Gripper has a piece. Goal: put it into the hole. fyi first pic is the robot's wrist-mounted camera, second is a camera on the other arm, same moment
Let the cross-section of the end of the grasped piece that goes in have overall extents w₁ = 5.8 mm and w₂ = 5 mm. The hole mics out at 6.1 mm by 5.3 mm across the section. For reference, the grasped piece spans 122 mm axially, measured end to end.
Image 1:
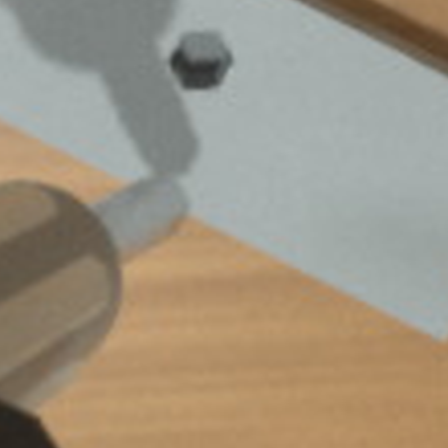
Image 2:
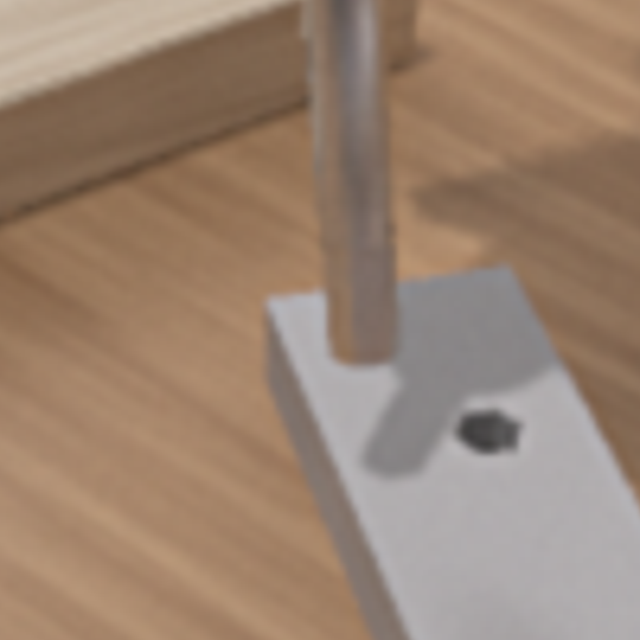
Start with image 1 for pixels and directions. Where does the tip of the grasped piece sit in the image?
(161, 205)
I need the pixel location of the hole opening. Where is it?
(201, 61)
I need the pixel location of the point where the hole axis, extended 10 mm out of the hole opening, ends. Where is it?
(206, 84)
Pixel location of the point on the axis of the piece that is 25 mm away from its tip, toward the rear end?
(93, 242)
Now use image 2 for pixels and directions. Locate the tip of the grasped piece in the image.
(365, 357)
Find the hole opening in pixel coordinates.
(489, 430)
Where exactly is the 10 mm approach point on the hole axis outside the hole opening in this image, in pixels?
(495, 335)
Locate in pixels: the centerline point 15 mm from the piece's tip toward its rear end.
(353, 173)
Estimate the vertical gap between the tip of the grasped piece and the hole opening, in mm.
11.1
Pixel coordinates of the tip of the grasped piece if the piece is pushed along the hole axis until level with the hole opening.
(363, 464)
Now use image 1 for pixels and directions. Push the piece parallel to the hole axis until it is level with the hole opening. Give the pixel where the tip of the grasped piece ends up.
(158, 174)
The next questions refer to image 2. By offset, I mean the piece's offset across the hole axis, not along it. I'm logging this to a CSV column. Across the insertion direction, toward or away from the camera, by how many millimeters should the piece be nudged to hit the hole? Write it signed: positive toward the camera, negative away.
-5.1
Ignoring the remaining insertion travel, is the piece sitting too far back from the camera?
No.
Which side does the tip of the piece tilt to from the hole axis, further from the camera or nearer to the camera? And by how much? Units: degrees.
16 degrees nearer
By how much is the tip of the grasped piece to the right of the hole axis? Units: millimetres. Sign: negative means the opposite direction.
-10.2
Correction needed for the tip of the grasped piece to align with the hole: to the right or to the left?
right
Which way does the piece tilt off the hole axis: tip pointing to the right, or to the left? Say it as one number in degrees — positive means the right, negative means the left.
5
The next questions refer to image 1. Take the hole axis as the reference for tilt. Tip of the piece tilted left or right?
Right
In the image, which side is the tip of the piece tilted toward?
Right
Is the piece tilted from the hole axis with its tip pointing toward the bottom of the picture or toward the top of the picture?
down
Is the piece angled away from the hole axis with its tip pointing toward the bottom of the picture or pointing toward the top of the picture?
down
